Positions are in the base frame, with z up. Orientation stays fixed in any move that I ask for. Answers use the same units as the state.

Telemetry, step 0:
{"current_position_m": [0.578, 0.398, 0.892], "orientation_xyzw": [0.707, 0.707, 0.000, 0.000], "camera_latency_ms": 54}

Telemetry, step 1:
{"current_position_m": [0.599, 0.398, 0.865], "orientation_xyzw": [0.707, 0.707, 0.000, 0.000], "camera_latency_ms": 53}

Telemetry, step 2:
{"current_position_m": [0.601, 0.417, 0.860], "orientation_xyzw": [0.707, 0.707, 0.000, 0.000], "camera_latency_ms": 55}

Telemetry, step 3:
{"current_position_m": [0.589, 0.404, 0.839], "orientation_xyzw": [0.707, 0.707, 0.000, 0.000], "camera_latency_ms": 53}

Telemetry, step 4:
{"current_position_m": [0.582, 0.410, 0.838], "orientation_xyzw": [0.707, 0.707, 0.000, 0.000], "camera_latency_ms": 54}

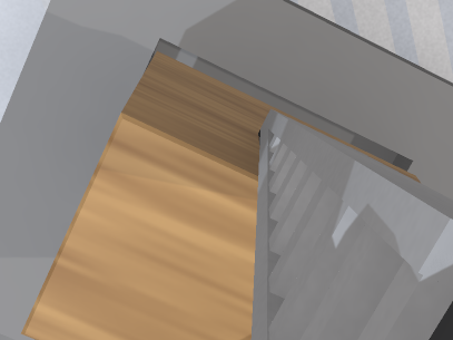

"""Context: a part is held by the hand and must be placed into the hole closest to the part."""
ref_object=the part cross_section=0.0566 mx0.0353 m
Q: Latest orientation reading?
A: [0.707, 0.707, 0.000, 0.000]
